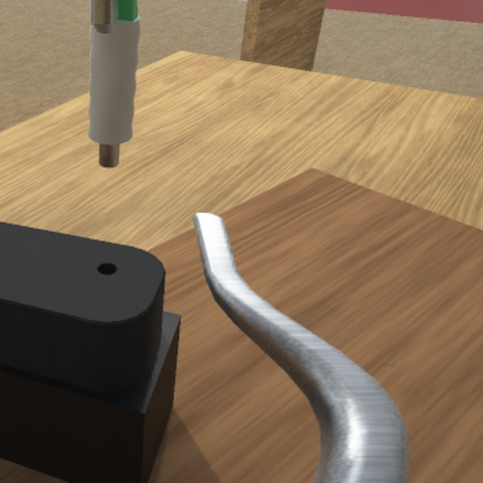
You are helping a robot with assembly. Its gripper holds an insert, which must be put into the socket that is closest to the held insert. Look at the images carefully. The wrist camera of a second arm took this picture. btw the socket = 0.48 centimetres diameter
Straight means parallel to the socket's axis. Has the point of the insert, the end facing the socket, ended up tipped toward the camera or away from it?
Away from it

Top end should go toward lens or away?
away

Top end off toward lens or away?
toward

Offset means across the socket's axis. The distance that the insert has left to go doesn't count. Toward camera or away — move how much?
2 mm toward the camera.

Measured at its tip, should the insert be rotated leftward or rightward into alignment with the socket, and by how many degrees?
Rightward, 3°
